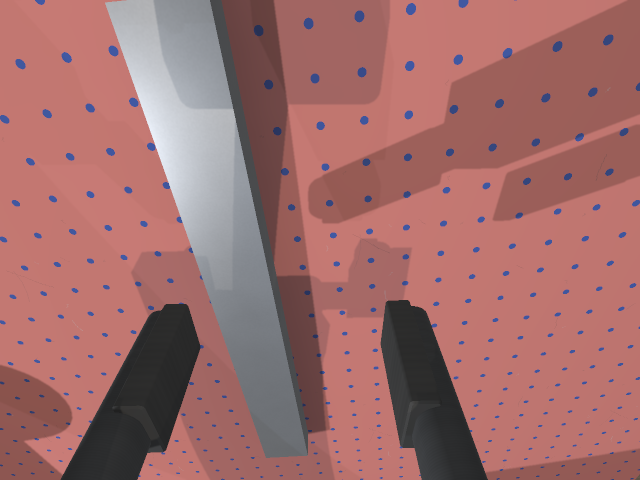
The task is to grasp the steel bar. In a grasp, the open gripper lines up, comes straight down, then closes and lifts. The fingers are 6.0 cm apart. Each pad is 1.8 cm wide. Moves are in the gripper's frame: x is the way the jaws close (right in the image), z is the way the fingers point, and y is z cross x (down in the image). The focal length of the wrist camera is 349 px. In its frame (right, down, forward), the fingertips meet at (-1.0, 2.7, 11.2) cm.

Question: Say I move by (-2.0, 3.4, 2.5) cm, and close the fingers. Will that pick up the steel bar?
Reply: No

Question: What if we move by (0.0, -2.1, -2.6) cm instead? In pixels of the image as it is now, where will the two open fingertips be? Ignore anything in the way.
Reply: (143, 347) and (409, 343)

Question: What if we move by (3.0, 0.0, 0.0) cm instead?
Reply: (288, 324) and (476, 321)

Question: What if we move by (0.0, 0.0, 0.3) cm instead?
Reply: (198, 318) and (380, 315)

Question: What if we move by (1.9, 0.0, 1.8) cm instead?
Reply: (260, 288) and (425, 285)
